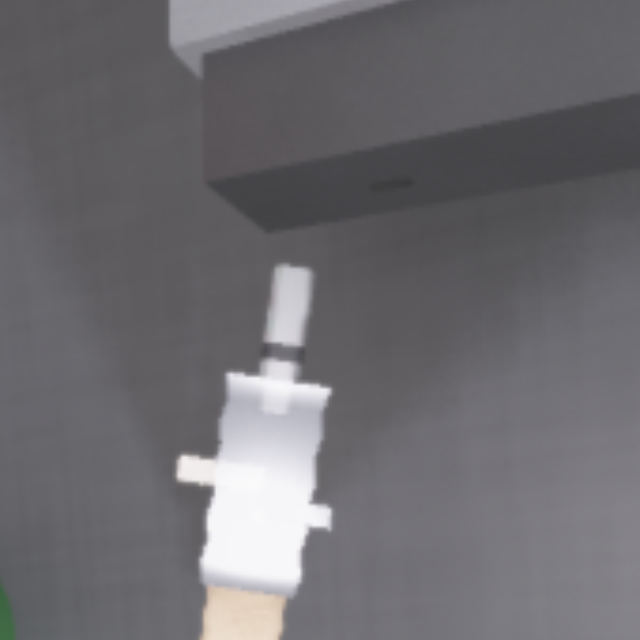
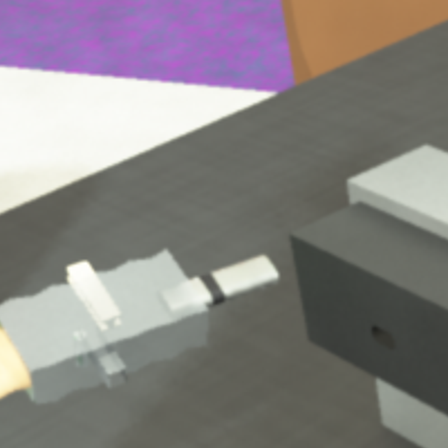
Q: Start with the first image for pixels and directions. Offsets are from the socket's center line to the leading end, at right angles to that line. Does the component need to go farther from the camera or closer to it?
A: Farther from the camera, by 12 mm.
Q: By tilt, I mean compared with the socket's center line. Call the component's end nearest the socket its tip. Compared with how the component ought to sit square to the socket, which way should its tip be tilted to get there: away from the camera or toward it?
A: Away from the camera
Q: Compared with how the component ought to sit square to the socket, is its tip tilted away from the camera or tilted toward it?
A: Toward it
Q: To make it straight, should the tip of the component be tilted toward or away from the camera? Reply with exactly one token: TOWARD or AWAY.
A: AWAY
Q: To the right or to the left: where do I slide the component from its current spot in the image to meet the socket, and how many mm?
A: To the right, 10 mm
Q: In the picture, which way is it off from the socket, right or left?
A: left
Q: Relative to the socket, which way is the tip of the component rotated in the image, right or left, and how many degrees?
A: Right, 9 degrees
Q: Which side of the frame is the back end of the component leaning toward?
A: Left
